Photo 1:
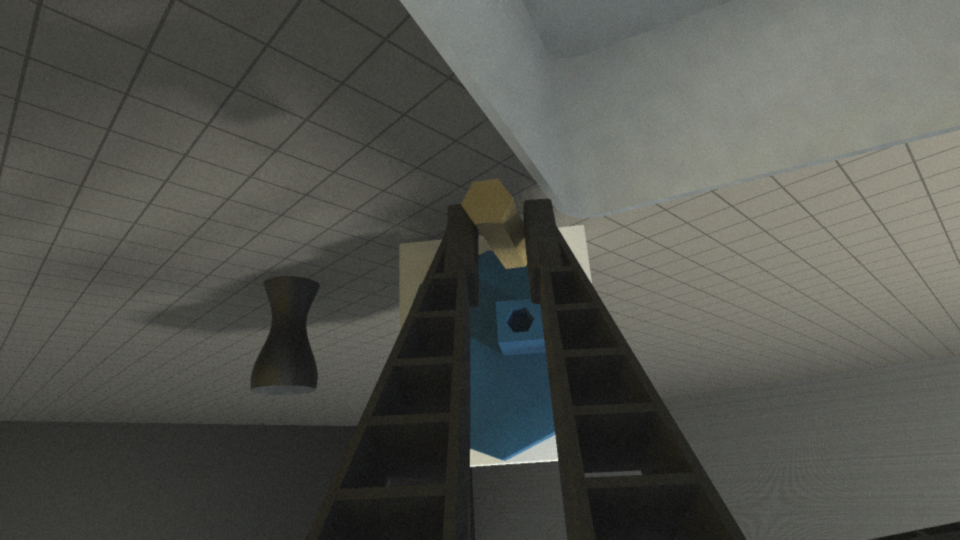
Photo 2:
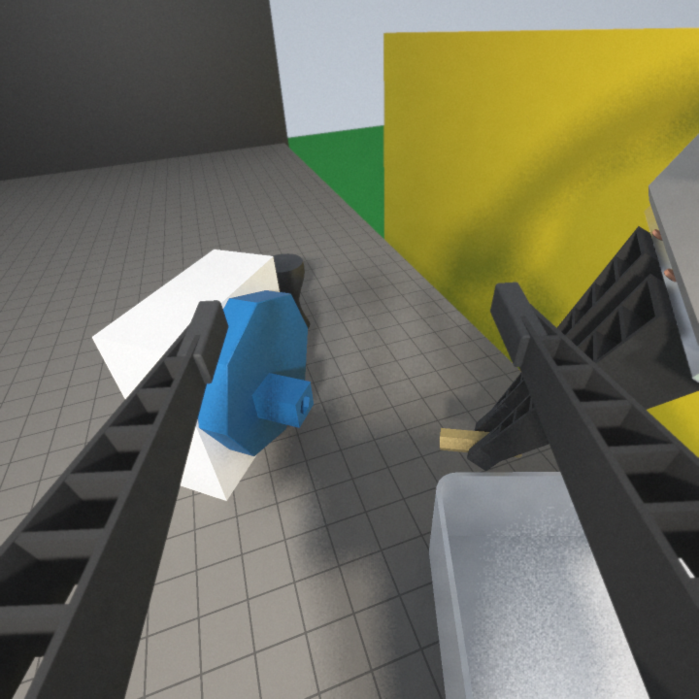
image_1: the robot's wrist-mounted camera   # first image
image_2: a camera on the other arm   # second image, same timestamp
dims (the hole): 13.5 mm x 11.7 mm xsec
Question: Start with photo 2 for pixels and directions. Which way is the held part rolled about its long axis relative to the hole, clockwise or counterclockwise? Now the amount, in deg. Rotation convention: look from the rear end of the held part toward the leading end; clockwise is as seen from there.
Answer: 1° clockwise

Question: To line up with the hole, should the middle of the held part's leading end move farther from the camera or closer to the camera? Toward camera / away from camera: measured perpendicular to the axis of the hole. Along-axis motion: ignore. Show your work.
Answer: Photo 2: leading end at (440, 439), hole at (305, 404)
Photo 1: leading end at (514, 251), hole at (519, 319)
Let g be the gap along the axis, d the offset away from photo 2's camera, and s the offset downward in photo 2
s ≈ 1.5 mm
In photo 2 it looks 77.6 mm out along the axis: 0.93 g + 0.38 d = 77.6
In photo 1 it looks 21.5 mm out along the axis: 0.27 g + 0.8 d + 0.54 s = 21.5
Solving: g = 84.5 mm, d = -2.7 mm
=> farther

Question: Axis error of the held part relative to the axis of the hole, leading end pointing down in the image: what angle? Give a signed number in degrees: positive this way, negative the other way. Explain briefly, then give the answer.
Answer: Leading end at (440, 439)
10 mm back along its center line: (459, 440)
If it were straight, that would be at (458, 443)
The difference has a component of 2.6 px up in the image
At about 1.84 px/mm, that's 2.6 / 1.84 = 1.4 mm
Its rear end leans asin(1.4 / 10) = 8° that way, so its leading end points down in the image
=> 8
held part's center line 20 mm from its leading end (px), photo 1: (502, 230)
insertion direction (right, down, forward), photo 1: [0.11, 0.35, 0.93]
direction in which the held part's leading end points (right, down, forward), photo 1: [0.20, 0.25, 0.95]
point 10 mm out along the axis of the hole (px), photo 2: (319, 408)
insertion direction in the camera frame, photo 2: [-0.94, -0.17, 0.31]
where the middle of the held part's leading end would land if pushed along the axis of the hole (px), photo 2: (302, 406)
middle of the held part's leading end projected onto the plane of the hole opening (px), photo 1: (526, 321)

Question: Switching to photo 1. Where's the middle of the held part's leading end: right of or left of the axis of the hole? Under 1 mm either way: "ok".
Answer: right

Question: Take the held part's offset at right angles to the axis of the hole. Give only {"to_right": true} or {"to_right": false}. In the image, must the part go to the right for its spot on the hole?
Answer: {"to_right": false}
